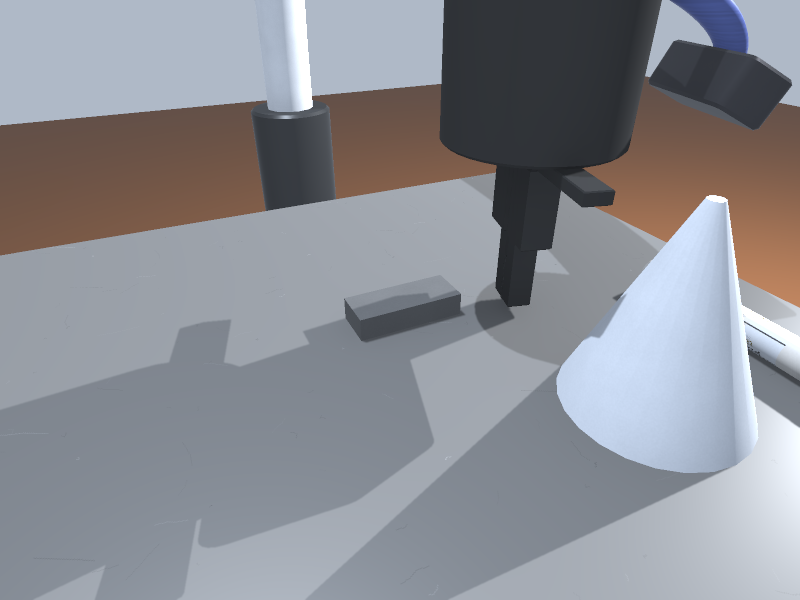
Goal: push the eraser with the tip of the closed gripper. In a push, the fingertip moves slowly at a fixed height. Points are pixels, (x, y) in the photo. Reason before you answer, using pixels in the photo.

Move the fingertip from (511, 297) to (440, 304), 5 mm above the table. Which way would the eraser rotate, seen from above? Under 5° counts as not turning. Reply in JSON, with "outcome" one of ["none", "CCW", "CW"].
Center of mass: (403, 306)
Looking along the push, its line passes 1 mm right of the center of mass.
That leaves almost no lever to turn it.
Answer: {"outcome": "none"}
